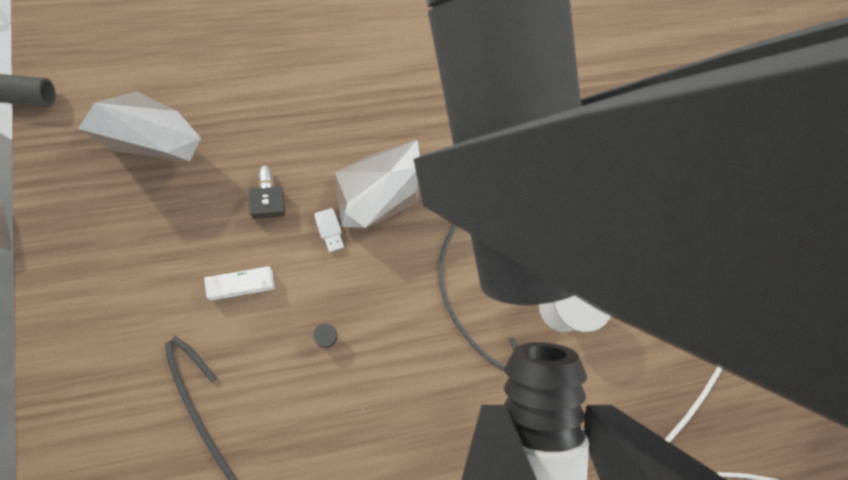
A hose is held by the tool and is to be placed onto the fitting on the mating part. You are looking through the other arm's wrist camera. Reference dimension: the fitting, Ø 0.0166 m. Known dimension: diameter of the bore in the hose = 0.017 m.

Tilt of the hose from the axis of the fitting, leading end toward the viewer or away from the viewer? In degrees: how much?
away, 13°
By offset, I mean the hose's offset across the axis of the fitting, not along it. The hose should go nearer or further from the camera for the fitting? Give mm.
Further, 4.1 mm.
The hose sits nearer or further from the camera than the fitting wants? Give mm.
Nearer, 4.1 mm.
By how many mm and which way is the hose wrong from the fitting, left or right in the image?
2.1 mm left
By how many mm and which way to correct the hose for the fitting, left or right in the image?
2.1 mm right
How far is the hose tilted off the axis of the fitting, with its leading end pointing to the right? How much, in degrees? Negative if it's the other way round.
9
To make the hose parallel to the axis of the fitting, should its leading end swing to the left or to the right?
left
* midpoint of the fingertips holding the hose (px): [474, 157]
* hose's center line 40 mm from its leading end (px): [505, 62]
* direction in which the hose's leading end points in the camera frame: [0.21, 0.92, 0.33]
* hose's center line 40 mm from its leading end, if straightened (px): [546, 60]
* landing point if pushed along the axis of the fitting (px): [534, 359]
